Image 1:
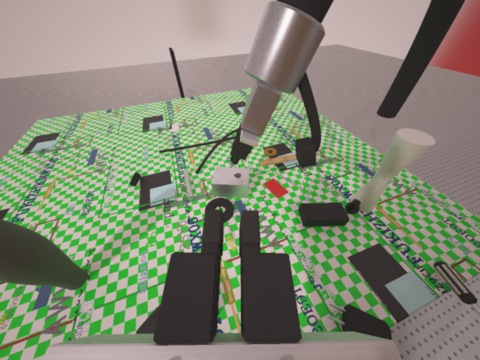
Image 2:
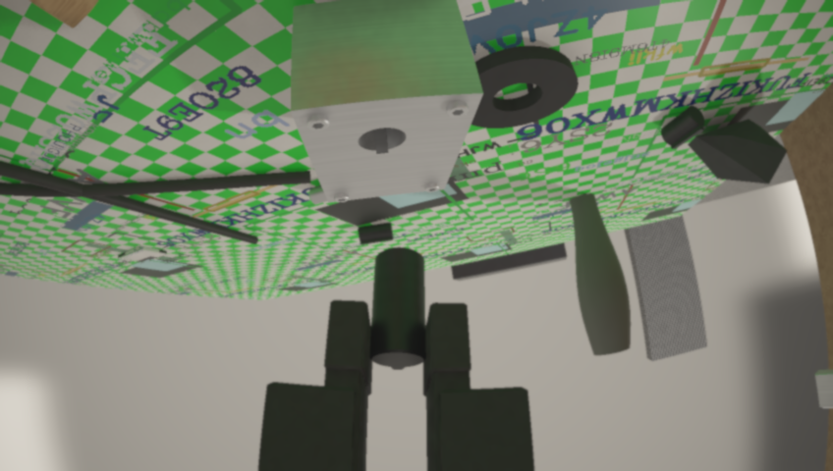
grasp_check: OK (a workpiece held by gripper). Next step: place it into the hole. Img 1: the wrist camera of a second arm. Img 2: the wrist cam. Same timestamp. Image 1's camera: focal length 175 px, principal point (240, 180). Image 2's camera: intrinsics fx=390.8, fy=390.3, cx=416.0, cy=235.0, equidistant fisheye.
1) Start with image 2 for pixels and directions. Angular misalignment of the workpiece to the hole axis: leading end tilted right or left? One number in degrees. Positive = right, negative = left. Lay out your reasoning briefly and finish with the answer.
Leading end at (399, 259)
20 mm back along its center line: (398, 331)
If it were straight, that would be at (410, 336)
The difference has a component of 11.1 px left
At about 4.11 px/mm, that's 11.1 / 4.11 = 2.7 mm
Its tail end leans asin(2.7 / 20) = 8° that way, so its leading end points right
Answer: 8
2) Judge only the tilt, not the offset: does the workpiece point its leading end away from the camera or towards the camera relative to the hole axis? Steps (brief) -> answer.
If it were straight, the workpiece would be seen about 80° from end-on
It's seen about 58° from end-on
Its tail end leans 80 - 58 = 22° towards the camera, so its leading end points away from the camera
Answer: Away
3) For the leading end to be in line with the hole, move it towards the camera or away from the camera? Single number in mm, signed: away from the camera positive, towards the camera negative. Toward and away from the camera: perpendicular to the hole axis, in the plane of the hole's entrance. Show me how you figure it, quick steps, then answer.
Image 2: leading end at (399, 259), hole at (382, 139)
Image 1: leading end at (234, 162), hole at (238, 175)
Let g be the gap along the axis, d the offset away from image 2's camera, and s the offset to the right in image 2
s ≈ 0.5 mm
In image 2 it looks 30.8 mm out along the axis: 0.89 g + 0.46 d = 30.8
In image 1 it looks -5.6 mm across the axis (right is positive): -1.0 d - 0.06 s = -5.6
Solving: g = 31.7 mm, d = 5.6 mm
Answer: -5.6
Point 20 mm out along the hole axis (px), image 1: (237, 167)
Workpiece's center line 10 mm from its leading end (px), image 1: (236, 157)
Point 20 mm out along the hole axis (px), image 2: (391, 209)
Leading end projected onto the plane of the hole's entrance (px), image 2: (385, 148)
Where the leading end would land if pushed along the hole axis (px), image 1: (235, 175)
